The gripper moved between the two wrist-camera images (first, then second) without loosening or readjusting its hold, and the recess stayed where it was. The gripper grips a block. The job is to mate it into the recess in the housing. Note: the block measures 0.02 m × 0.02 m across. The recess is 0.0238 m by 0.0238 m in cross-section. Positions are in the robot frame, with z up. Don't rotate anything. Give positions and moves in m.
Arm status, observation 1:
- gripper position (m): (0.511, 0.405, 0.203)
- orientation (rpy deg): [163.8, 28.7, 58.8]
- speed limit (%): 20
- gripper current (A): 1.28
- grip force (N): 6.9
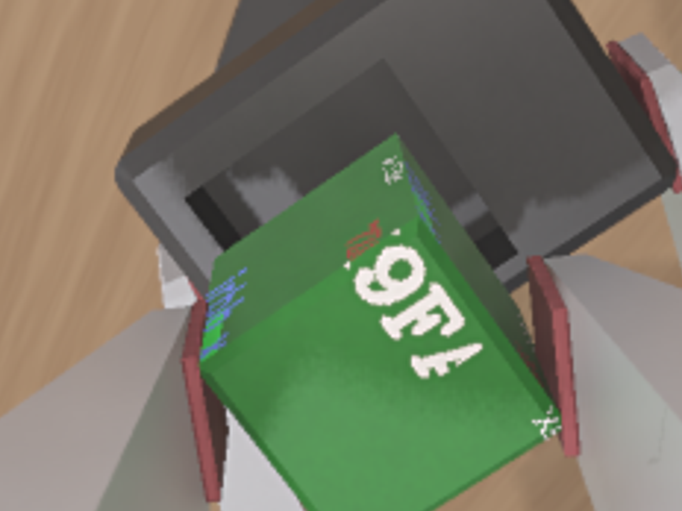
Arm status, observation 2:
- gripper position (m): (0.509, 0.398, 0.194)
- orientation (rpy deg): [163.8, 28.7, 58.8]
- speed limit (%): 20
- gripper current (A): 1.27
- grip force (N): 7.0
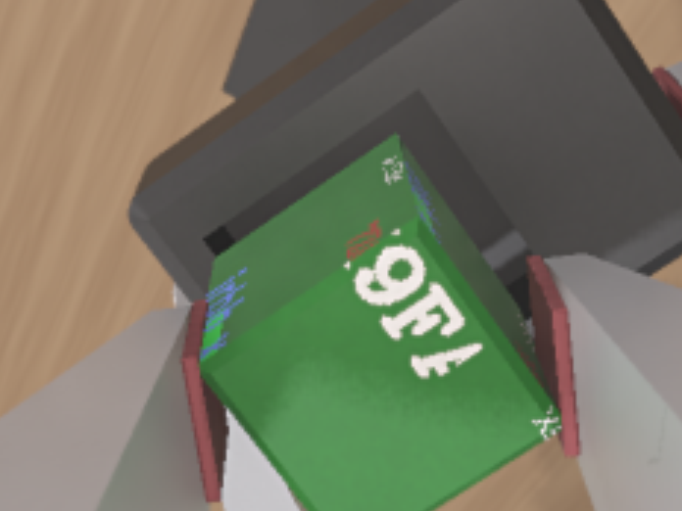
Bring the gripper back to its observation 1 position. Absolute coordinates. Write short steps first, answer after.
Now at (0.509, 0.398, 0.194)
Move by (0.002, 0.007, 0.009)
x: 0.509 + 0.002 = 0.511
y: 0.398 + 0.007 = 0.405
z: 0.194 + 0.009 = 0.203
Final answer: (0.511, 0.405, 0.203)

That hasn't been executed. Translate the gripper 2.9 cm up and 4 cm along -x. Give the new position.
(0.469, 0.398, 0.223)
